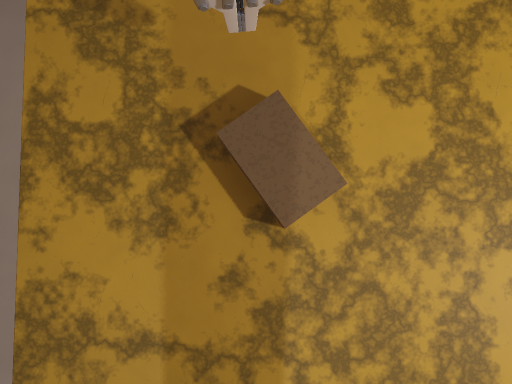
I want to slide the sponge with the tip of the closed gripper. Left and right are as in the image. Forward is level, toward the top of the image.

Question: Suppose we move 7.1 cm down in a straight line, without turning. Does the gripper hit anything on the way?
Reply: Yes
